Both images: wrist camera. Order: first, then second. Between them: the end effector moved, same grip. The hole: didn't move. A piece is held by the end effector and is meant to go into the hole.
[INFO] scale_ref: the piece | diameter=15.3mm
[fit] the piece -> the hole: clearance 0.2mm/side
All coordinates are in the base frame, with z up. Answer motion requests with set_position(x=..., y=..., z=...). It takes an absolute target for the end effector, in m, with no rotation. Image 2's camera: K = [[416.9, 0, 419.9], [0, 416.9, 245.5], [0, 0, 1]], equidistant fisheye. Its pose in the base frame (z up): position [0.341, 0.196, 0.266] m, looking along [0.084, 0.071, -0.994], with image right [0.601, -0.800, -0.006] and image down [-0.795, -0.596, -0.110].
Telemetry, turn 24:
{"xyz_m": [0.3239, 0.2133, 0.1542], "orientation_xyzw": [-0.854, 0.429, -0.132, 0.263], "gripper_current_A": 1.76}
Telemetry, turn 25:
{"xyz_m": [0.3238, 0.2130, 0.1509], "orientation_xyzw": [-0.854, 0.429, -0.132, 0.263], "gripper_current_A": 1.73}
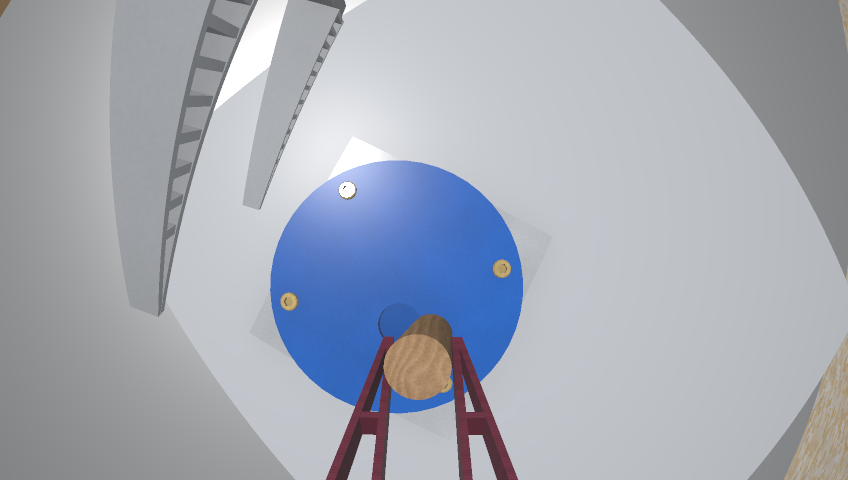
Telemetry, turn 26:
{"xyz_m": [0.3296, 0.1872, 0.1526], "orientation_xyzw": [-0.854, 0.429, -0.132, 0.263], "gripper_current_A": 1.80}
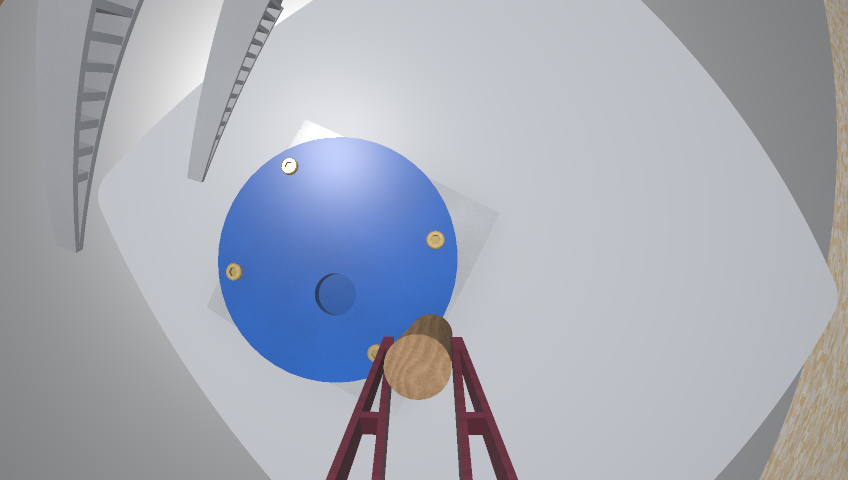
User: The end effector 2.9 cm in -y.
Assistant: set_position(x=0.3296, y=0.1582, z=0.1526)

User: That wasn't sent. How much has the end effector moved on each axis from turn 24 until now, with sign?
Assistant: [0.0057, -0.0261, -0.0016]

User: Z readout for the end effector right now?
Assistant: 0.1526
